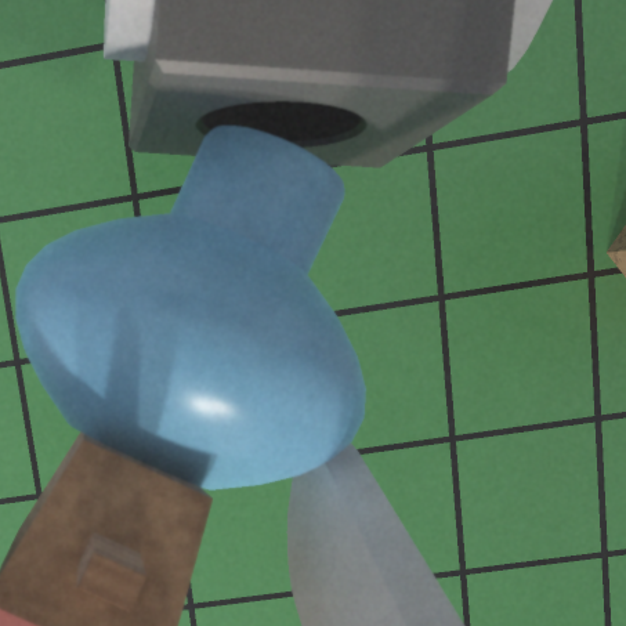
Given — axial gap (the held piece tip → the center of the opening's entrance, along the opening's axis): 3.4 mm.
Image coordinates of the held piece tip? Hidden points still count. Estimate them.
[276, 162]
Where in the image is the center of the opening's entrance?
[279, 126]
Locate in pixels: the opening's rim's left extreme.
[201, 126]
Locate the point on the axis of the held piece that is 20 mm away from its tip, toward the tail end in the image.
[190, 346]
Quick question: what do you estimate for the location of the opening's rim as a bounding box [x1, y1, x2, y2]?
[201, 103, 360, 146]
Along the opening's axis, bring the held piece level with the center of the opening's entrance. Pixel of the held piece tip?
[279, 126]
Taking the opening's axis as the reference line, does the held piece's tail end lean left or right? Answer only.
left
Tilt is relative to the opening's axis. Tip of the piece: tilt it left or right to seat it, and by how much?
Left by 20.9°
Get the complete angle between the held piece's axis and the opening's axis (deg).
21.2
